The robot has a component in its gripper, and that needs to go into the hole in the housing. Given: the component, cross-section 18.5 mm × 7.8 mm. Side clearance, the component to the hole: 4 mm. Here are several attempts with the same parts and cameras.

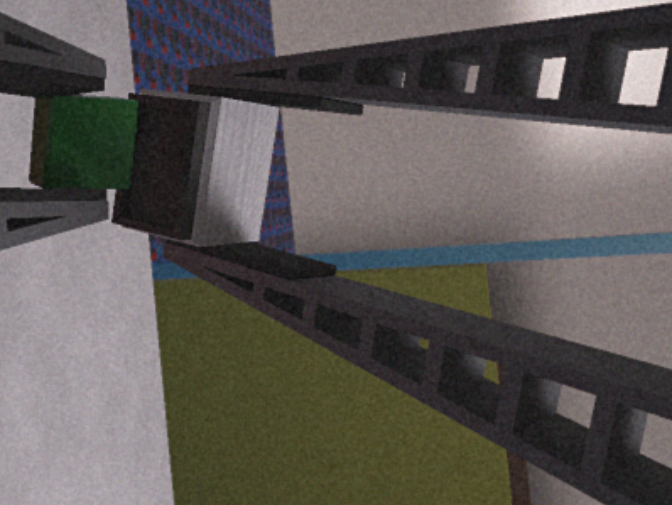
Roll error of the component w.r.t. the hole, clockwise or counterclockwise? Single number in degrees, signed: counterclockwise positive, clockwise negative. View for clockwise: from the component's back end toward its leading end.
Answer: -1

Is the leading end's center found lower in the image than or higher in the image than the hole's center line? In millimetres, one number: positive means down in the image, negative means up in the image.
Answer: -4.4

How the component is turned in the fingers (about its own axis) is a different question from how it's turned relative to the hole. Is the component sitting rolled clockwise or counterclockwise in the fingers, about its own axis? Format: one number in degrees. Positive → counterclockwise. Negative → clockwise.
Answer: -12
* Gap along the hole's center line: 9.0 mm

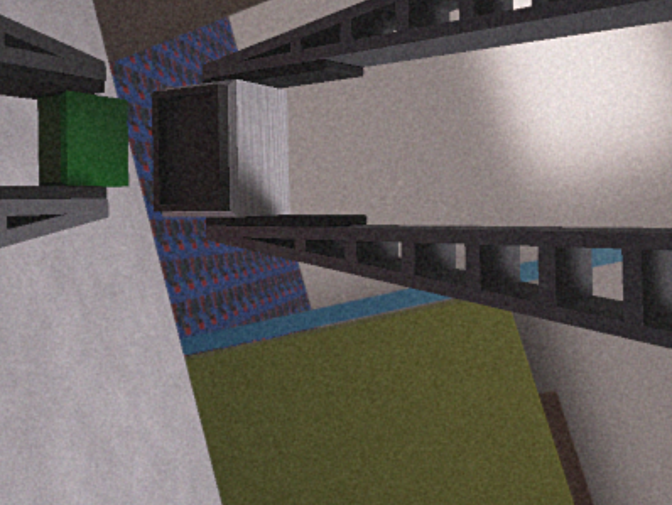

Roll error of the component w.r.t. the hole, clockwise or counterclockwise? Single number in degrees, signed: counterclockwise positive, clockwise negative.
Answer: 0

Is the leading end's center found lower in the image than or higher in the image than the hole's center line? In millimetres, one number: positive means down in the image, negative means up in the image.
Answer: 0.0

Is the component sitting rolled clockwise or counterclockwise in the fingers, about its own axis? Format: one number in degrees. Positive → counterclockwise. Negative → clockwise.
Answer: 0
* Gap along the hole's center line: 26.5 mm

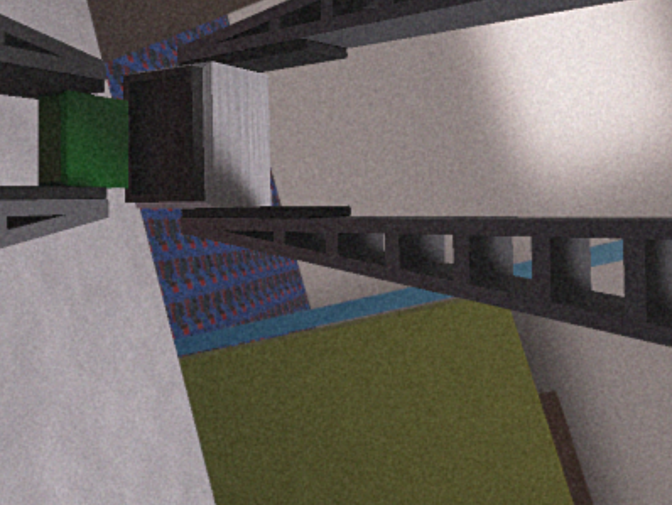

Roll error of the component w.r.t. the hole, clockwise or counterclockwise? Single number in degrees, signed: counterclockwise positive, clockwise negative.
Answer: 0

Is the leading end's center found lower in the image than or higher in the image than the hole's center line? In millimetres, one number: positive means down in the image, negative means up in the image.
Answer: 2.9

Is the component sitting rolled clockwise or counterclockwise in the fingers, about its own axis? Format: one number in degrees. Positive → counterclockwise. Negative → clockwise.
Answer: 0
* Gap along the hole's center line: 13.0 mm

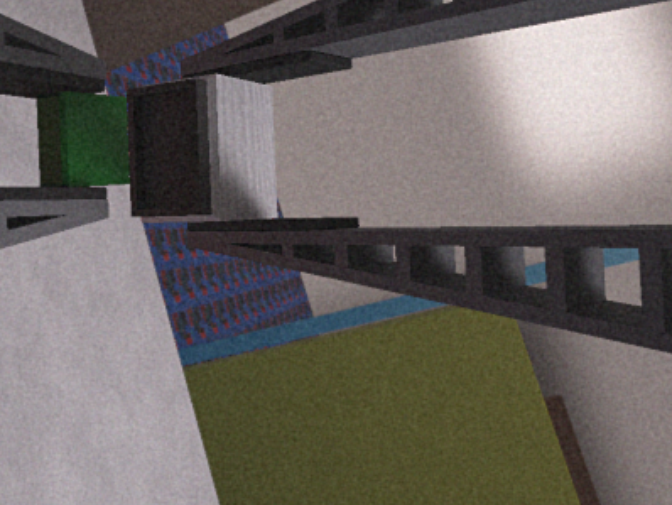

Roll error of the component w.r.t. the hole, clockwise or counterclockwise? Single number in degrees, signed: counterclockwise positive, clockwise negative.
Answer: -1

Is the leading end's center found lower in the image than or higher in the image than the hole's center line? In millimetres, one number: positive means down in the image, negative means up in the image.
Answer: -1.0

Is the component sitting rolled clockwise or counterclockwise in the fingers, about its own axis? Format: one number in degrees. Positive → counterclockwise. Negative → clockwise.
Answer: 0
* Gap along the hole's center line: 12.8 mm

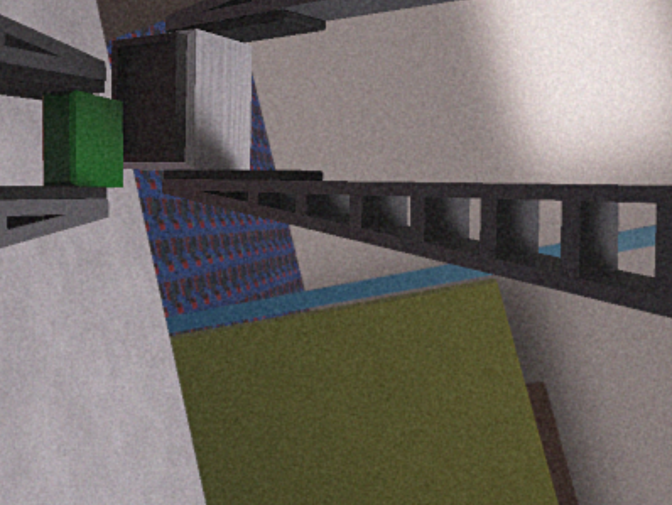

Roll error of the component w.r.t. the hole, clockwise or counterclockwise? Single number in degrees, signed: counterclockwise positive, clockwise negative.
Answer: 2

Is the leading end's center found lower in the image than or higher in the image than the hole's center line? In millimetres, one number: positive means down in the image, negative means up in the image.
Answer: 11.3

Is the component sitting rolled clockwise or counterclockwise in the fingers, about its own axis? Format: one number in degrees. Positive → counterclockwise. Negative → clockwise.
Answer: 0
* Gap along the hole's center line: 17.8 mm

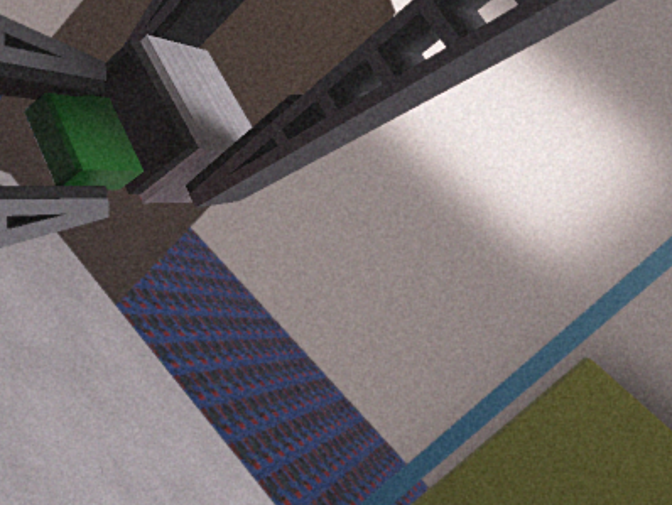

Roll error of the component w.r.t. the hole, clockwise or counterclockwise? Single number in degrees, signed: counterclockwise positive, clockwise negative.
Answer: -2

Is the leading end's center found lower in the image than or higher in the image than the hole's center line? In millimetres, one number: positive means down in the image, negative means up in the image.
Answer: 6.2

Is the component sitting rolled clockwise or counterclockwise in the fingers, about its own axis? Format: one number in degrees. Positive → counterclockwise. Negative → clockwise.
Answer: 29
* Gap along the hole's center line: 10.6 mm

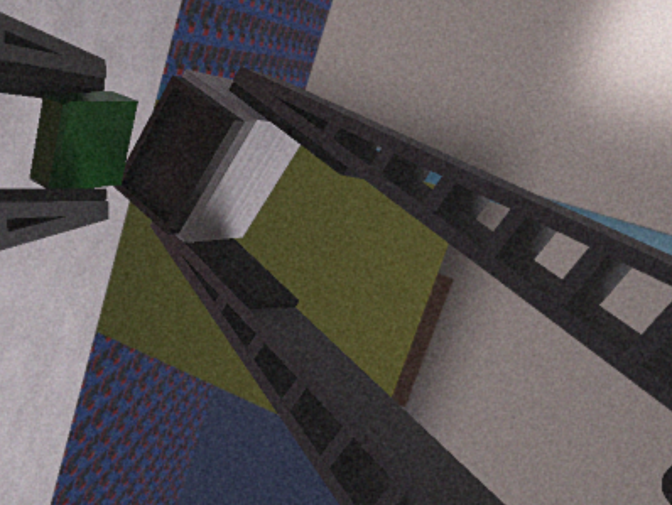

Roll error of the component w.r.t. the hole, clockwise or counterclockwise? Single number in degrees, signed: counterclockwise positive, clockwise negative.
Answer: 15

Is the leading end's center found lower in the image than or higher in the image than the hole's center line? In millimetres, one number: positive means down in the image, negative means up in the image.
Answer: -3.0

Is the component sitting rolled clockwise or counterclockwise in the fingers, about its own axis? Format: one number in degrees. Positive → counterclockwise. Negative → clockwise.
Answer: -22
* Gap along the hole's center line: 12.4 mm
